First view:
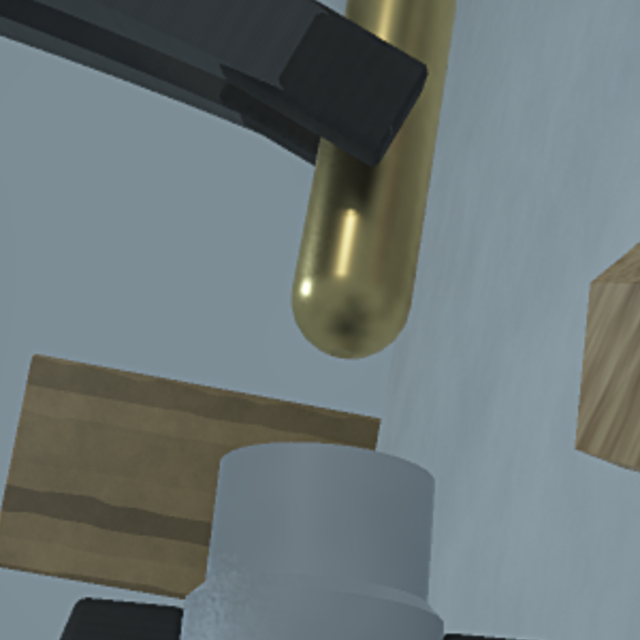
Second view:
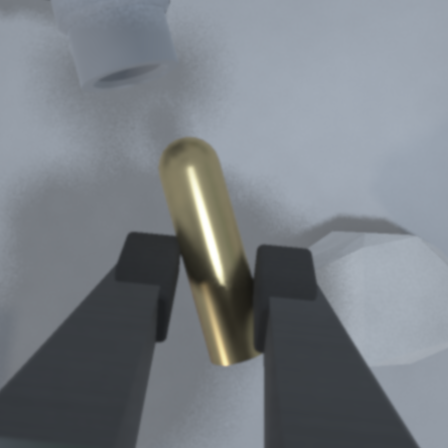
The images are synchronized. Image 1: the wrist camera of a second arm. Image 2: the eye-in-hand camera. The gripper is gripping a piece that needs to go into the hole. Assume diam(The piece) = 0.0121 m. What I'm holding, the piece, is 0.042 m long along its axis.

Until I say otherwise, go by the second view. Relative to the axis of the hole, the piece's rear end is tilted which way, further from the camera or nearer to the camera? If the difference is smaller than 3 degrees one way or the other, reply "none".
Further
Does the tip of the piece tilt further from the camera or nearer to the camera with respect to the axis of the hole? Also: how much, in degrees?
Nearer, 4 degrees
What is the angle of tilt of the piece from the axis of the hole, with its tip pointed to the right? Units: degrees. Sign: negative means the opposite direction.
0
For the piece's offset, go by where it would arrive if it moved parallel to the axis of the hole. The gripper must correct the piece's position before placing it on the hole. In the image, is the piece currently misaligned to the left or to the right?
To the right
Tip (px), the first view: (341, 353)
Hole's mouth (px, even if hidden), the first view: (327, 475)
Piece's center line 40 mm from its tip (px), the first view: (399, 18)
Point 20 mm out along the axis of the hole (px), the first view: (346, 274)
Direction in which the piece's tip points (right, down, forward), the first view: [-0.16, 0.92, -0.36]
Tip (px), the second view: (181, 138)
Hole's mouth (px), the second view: (130, 76)
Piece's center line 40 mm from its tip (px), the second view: (237, 338)
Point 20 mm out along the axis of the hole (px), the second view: (157, 175)
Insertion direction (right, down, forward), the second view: [-0.27, -0.96, 0.11]
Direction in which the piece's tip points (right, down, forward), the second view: [-0.27, -0.96, 0.03]
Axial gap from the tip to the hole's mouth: 14 mm
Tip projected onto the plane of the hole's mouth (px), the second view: (162, 68)
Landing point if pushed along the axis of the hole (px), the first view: (328, 493)
